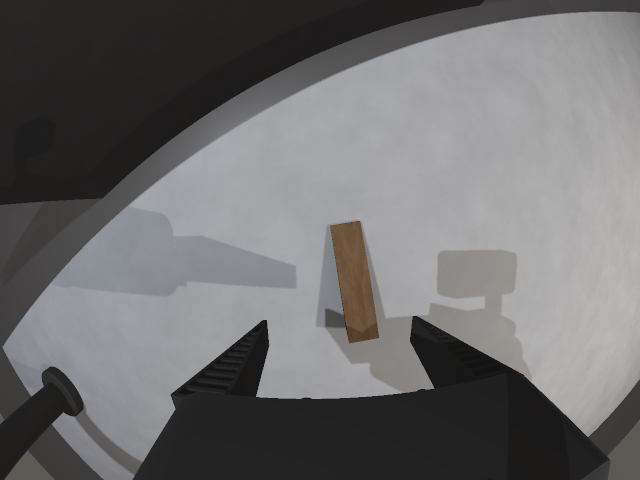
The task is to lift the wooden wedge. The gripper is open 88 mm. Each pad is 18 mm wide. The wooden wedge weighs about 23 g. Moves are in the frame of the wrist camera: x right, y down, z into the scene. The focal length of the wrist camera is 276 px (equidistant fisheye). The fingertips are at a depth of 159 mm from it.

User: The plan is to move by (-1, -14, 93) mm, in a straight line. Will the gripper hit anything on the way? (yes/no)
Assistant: yes

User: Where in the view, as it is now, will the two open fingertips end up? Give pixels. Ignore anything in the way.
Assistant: (285, 285) and (379, 284)
